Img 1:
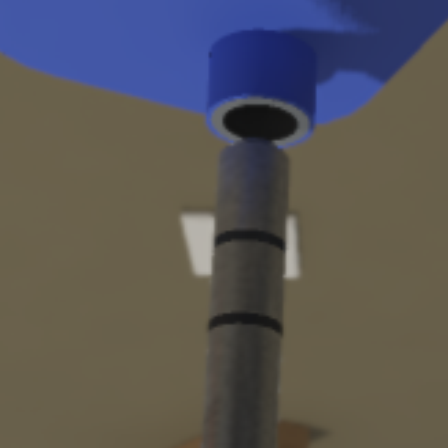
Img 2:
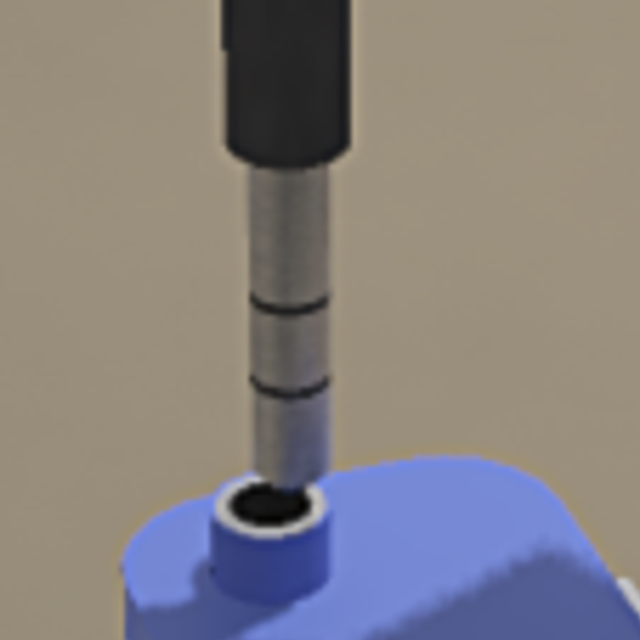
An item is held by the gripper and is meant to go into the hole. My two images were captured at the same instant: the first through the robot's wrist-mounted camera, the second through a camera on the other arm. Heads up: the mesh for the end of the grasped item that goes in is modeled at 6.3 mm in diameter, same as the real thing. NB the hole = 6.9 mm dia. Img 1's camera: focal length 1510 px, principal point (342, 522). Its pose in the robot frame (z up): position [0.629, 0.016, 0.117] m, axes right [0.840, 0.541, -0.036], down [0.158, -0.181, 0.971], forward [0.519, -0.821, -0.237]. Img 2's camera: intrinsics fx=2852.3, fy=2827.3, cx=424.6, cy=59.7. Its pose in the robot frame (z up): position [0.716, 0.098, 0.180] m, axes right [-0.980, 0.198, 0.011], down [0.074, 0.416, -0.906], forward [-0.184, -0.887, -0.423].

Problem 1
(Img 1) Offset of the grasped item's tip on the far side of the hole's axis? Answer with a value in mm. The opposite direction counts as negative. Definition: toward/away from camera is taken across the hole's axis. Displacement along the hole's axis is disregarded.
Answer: -2.5

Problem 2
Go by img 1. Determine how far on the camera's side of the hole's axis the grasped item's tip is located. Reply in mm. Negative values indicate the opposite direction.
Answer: 2.5

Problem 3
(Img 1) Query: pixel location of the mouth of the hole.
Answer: (260, 122)

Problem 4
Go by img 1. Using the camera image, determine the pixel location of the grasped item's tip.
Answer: (254, 150)

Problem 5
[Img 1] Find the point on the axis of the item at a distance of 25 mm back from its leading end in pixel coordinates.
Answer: (240, 421)

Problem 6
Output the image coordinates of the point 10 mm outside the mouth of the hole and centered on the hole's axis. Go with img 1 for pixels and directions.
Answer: (254, 225)

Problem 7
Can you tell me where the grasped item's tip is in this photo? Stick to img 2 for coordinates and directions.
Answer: (291, 474)

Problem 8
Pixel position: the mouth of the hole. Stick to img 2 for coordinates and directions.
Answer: (270, 504)

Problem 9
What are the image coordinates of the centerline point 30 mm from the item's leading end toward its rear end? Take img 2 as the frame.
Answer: (288, 141)

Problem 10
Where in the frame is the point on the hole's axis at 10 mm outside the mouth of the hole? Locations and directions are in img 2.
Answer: (268, 400)

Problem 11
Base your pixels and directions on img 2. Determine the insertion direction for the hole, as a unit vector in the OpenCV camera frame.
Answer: [-0.01, 0.91, 0.42]

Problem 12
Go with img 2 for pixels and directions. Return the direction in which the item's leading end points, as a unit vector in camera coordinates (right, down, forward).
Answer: [-0.01, 0.91, 0.42]

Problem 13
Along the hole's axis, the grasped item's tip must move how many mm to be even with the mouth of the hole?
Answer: 4.0 mm

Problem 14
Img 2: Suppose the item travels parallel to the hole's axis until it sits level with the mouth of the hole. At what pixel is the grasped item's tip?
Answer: (292, 516)

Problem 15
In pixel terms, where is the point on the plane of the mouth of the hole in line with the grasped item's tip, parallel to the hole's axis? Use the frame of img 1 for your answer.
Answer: (257, 108)

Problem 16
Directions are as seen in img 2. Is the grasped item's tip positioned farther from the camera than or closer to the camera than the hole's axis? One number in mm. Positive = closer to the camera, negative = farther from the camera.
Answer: 1.8

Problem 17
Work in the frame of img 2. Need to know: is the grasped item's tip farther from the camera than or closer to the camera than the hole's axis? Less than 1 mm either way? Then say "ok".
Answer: Closer
